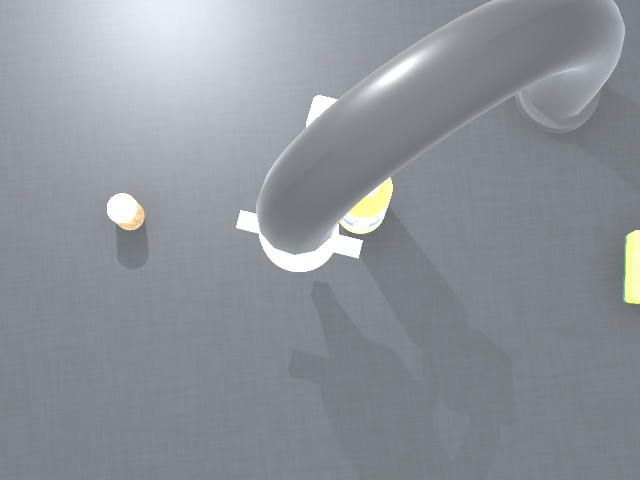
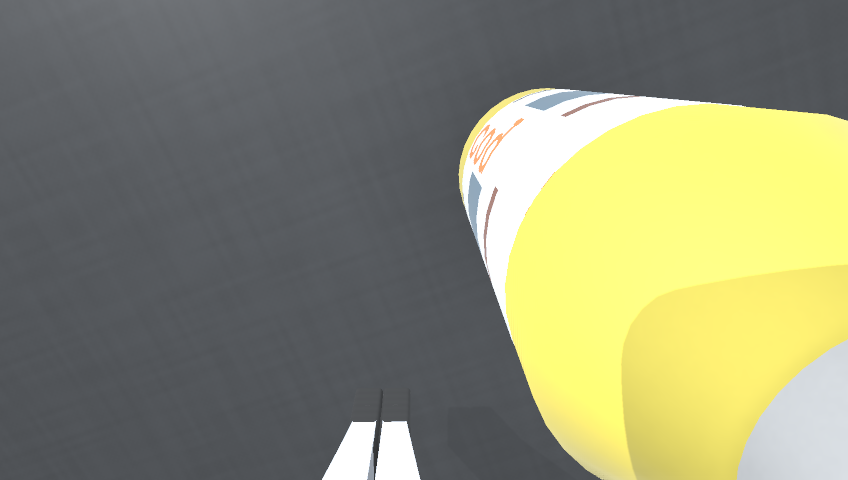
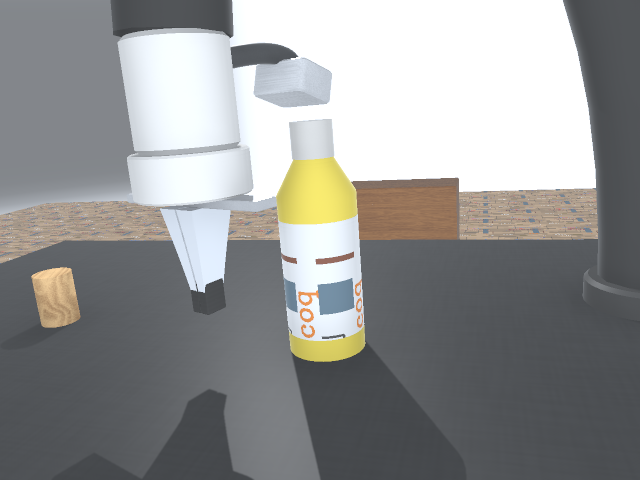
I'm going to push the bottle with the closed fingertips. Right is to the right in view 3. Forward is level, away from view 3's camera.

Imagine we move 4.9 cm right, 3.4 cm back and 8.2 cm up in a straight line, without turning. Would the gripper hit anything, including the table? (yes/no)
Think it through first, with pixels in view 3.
Path of the gripper's tip: [210, 309] to [267, 189]
Height above the table: 4.0 cm to 12.2 cm
Nothing is in the way.
Answer: no
